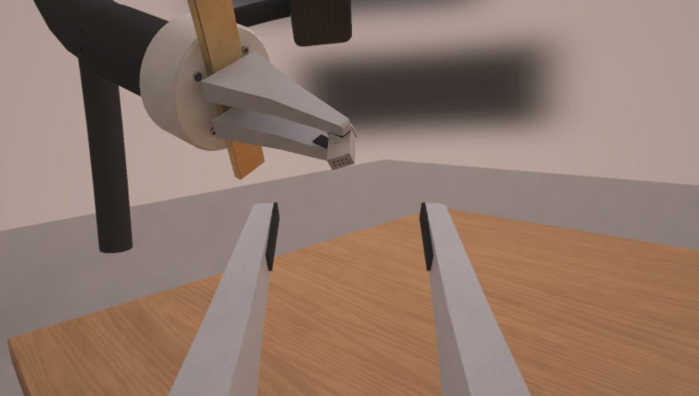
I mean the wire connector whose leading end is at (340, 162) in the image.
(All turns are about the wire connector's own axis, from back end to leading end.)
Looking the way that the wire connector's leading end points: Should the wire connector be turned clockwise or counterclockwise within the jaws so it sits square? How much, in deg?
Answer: 20° counterclockwise
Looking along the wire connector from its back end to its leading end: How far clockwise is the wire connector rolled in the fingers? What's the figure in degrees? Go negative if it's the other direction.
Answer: +20
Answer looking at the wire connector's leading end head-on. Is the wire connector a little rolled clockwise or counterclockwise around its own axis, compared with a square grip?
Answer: counterclockwise
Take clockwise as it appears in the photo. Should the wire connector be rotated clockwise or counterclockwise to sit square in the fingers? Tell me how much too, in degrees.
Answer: 20° clockwise
